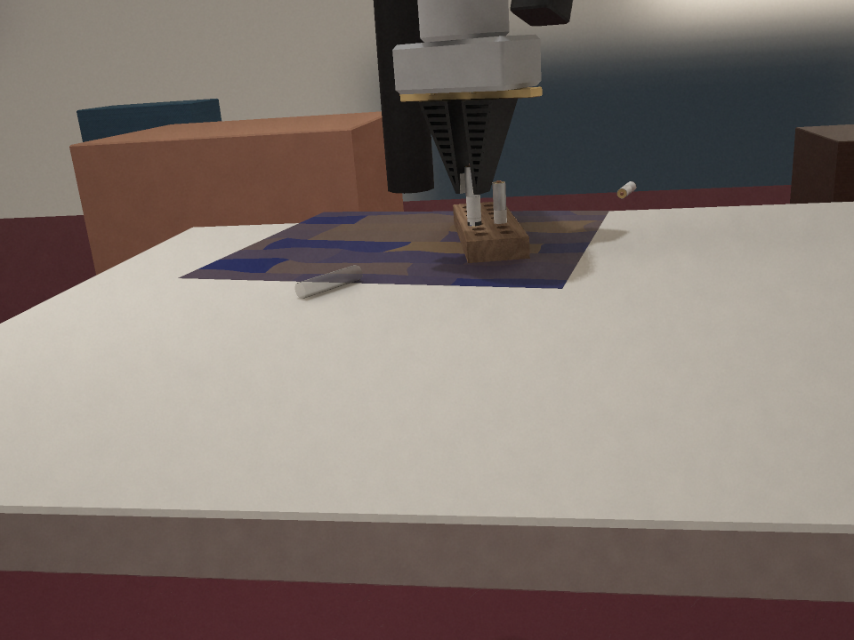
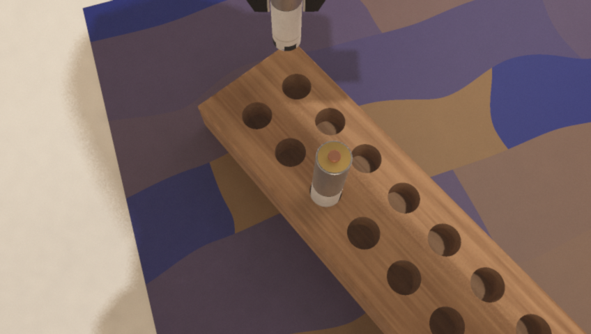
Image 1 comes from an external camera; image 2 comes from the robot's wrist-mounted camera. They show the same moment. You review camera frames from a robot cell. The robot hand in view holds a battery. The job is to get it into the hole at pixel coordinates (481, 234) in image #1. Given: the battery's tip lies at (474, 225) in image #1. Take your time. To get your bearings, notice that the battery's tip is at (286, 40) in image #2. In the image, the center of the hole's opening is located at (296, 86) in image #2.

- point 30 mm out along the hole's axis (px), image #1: (479, 195)
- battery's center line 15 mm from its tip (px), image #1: (473, 205)
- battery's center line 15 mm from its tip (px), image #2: (286, 12)
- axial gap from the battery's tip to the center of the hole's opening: 10 mm
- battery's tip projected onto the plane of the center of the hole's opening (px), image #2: (286, 55)
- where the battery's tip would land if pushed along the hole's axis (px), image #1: (475, 238)

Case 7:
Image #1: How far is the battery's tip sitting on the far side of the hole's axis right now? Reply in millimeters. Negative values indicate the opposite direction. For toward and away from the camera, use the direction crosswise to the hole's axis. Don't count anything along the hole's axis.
-13

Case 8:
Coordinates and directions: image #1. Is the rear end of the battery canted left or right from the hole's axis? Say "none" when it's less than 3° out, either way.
none

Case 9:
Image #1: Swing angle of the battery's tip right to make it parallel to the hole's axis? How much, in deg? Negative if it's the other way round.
0

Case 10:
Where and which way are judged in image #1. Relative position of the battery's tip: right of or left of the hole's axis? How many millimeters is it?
5 mm left

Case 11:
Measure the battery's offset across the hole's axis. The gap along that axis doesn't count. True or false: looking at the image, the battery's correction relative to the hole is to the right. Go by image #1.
True
